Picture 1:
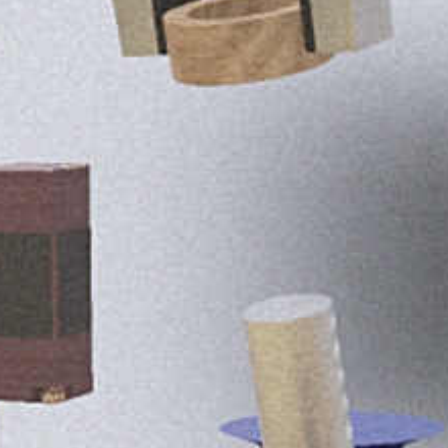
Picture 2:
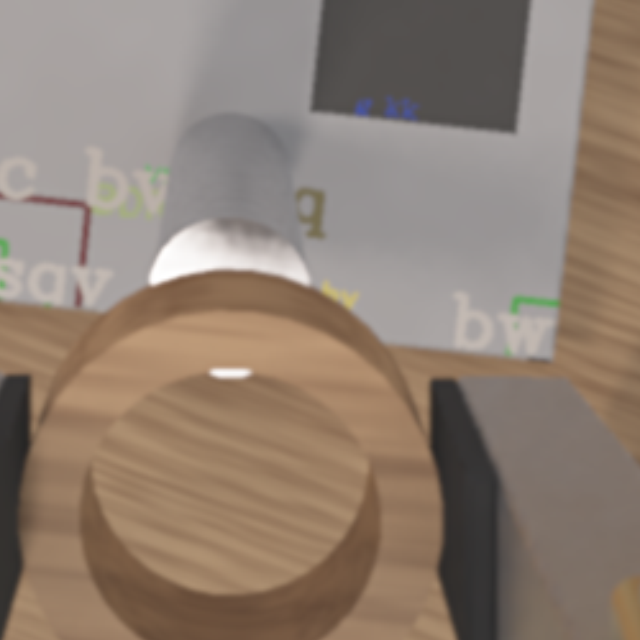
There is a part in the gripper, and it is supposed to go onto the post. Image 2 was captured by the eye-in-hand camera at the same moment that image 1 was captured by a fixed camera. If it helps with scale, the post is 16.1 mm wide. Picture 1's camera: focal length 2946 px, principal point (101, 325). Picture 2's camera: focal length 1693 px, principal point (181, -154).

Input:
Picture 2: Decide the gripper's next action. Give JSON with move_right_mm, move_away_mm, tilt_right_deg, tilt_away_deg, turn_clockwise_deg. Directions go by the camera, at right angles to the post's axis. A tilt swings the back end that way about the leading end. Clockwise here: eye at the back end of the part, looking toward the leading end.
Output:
{"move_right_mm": 0.0, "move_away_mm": 1.3, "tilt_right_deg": 0, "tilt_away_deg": 0, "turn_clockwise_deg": 0}
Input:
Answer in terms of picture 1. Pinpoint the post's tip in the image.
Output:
(286, 307)
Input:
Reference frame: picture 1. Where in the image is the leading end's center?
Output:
(254, 65)
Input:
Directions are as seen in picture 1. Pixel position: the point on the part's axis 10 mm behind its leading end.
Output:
(245, 9)
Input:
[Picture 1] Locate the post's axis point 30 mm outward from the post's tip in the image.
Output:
(261, 144)
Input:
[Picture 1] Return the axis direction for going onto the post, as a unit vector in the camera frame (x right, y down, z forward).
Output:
[0.16, 0.95, 0.27]
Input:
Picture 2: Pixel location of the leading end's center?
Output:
(229, 458)
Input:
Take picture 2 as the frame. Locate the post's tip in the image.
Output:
(230, 296)
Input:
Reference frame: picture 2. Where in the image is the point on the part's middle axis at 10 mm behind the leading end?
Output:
(230, 516)
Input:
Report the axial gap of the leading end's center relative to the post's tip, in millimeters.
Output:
43.8
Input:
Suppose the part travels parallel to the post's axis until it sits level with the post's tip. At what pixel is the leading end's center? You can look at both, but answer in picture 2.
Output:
(229, 283)
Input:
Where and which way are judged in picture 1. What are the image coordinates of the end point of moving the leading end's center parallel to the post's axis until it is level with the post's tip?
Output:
(290, 305)
